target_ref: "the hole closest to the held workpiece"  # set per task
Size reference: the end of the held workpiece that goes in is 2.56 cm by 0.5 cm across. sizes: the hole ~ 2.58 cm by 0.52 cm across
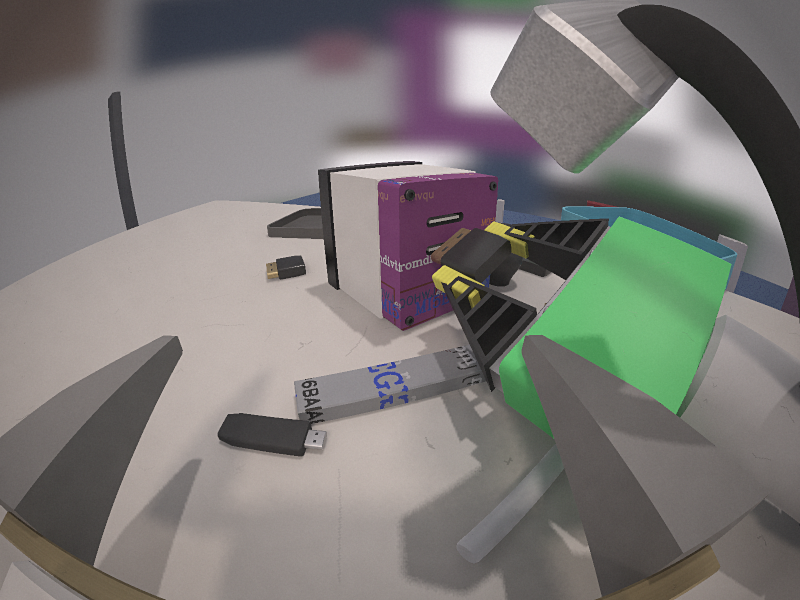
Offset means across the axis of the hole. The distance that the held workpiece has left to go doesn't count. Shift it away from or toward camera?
Away

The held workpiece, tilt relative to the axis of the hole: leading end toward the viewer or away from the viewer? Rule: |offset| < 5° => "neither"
neither

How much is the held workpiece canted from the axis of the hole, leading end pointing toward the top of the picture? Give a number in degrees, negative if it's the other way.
0

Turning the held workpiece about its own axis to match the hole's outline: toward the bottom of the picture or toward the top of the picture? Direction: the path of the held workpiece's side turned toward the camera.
up

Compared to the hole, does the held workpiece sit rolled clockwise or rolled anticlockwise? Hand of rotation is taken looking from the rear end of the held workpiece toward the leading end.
anticlockwise
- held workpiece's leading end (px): [448, 244]
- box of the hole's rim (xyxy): [426, 237, 462, 256]
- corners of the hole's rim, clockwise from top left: [426, 246], [462, 237], [461, 246], [426, 256]
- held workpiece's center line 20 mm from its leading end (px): [477, 255]
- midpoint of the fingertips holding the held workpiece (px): [466, 253]
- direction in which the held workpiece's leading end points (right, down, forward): [-0.58, -0.39, 0.72]

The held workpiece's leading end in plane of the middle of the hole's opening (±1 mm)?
no
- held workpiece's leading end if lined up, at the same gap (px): [451, 249]
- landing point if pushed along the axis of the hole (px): [442, 241]
